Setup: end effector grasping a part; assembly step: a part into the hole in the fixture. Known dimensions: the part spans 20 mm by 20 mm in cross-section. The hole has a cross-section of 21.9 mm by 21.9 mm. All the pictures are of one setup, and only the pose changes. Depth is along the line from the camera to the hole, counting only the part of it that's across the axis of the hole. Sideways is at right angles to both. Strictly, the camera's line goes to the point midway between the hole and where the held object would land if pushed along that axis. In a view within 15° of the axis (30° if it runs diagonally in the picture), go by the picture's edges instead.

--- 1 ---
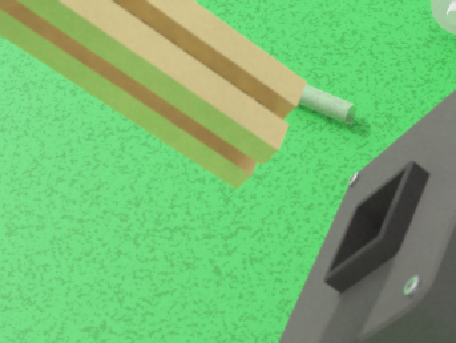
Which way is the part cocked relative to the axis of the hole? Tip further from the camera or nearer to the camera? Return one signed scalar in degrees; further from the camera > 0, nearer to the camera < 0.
+2
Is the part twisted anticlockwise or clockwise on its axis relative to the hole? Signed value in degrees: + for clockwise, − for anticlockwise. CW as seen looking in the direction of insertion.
+2
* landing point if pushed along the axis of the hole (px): (377, 216)

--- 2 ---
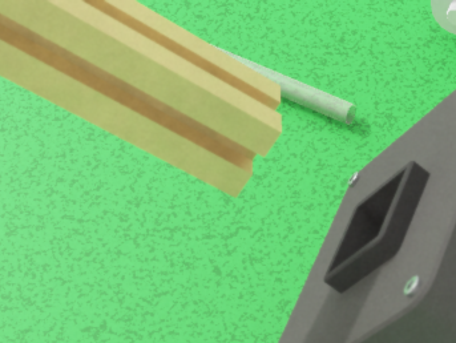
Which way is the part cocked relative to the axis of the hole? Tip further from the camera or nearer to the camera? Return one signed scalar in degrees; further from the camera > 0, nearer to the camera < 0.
+7
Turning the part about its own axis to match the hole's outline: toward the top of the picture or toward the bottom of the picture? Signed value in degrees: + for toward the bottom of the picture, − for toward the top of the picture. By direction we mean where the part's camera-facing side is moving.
+23
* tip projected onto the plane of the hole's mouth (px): (362, 219)

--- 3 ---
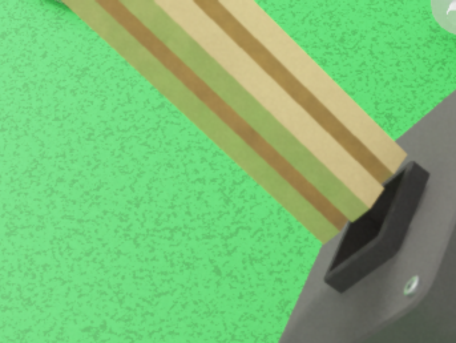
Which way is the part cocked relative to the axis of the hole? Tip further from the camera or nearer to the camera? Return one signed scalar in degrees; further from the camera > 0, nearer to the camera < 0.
-6
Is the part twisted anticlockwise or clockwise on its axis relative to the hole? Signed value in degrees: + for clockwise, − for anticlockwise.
0
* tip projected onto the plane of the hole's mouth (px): (380, 211)

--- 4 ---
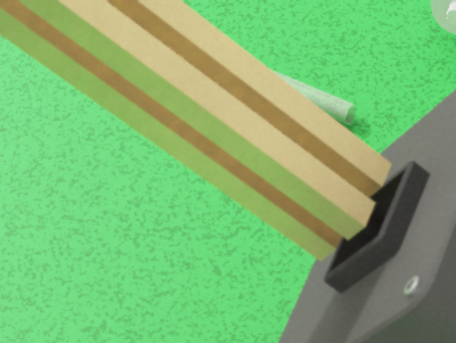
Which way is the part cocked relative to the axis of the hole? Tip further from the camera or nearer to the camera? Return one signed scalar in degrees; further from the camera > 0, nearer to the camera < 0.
0
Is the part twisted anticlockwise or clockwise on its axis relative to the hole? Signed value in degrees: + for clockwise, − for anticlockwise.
0
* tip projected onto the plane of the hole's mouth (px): (367, 221)

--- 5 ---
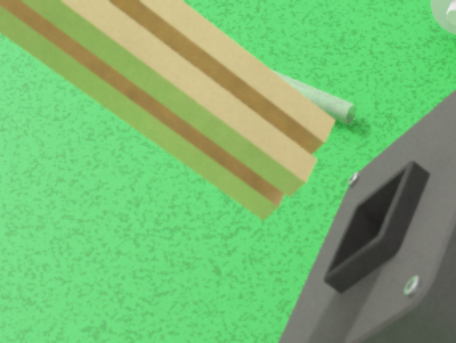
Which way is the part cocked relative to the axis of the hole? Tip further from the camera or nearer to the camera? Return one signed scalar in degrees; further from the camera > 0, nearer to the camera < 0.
0
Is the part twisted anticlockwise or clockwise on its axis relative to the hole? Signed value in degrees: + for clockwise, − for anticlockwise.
0
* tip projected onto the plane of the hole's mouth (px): (366, 221)

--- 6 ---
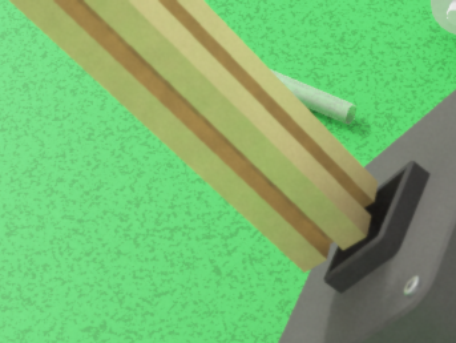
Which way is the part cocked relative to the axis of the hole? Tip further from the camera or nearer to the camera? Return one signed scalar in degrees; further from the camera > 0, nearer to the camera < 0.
+10
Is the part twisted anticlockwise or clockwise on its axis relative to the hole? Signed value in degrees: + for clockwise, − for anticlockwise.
-13
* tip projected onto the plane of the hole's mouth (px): (350, 234)

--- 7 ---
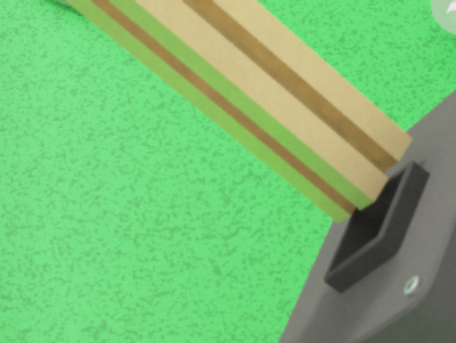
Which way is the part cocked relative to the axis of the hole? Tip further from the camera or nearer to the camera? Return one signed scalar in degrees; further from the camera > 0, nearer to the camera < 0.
-2
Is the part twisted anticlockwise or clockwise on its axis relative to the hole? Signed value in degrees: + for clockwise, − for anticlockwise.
+12
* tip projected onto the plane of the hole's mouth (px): (377, 183)

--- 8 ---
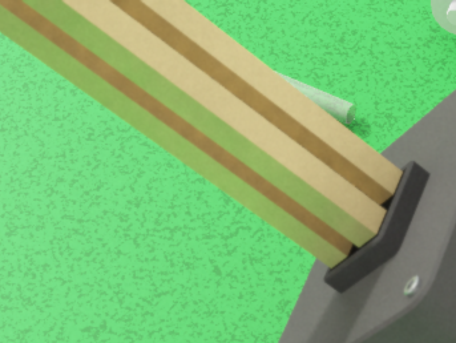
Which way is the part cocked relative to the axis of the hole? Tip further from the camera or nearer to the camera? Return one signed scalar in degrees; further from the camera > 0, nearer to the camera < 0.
0
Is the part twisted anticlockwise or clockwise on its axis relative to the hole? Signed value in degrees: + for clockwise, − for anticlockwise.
0
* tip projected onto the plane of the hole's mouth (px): (367, 221)
